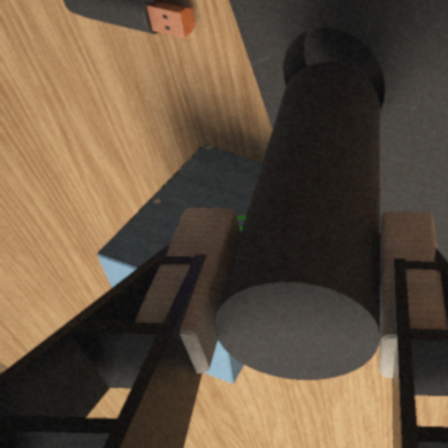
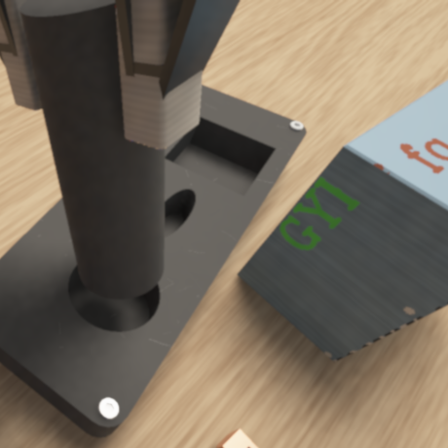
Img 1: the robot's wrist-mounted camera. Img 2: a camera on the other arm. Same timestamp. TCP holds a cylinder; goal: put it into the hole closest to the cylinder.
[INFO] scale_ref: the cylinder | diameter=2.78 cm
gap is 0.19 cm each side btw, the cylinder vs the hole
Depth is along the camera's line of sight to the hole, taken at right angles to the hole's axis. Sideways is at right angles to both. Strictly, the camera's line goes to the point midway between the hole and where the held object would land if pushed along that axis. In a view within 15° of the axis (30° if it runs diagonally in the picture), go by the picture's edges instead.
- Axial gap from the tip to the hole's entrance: 8.0 mm
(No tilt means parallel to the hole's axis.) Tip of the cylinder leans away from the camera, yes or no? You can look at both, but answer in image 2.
No
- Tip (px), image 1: (331, 109)
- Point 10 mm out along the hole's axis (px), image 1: (320, 99)
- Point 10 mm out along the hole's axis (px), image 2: (118, 274)
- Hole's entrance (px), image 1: (333, 83)
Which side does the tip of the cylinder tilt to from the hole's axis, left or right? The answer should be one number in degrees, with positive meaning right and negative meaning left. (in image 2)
16
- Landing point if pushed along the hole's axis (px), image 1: (340, 96)
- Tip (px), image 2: (120, 266)
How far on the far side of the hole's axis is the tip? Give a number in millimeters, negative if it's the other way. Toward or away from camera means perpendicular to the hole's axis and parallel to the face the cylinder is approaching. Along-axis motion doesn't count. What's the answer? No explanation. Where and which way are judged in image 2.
4.4
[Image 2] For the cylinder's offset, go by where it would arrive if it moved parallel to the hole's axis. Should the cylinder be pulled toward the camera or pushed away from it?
pulled
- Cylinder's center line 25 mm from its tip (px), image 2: (113, 207)
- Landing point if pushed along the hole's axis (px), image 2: (116, 278)
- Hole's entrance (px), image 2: (113, 289)
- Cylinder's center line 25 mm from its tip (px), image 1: (323, 159)
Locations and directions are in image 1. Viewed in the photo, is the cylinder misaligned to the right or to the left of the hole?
Right
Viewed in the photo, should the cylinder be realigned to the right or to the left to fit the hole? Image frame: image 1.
Left
